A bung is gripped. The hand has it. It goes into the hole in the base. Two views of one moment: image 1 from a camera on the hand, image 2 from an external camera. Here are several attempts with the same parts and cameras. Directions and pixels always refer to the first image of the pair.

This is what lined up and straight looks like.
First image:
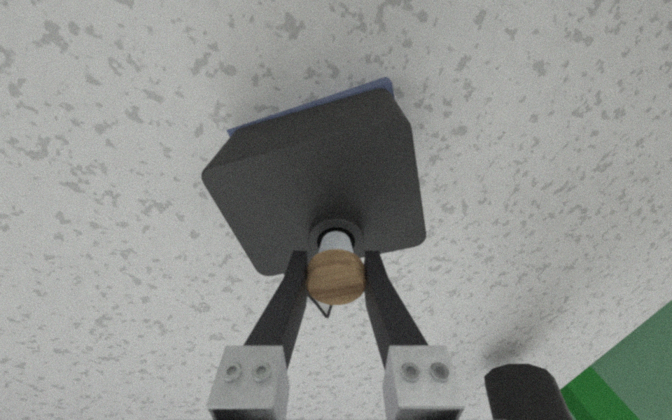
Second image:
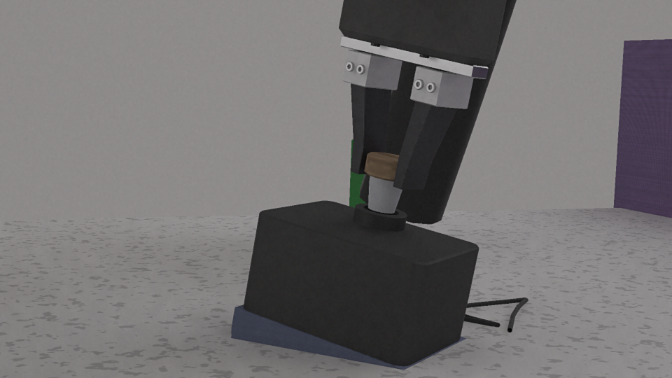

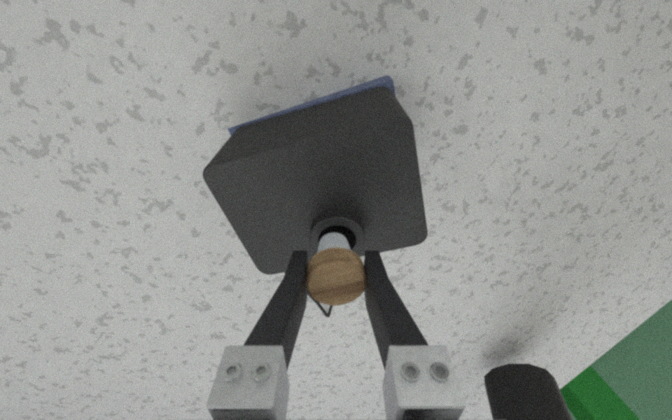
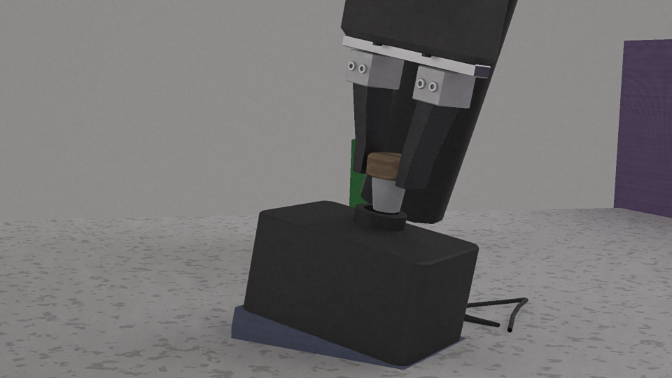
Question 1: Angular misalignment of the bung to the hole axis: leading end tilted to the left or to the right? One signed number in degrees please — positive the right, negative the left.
-3
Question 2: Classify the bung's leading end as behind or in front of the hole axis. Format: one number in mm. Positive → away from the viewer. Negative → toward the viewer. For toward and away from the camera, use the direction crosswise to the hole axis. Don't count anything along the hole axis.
+2
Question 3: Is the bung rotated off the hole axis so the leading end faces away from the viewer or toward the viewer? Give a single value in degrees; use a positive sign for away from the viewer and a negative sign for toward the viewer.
+4
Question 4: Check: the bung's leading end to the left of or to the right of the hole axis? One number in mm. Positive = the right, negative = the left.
-2
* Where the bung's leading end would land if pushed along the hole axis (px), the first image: [333, 243]
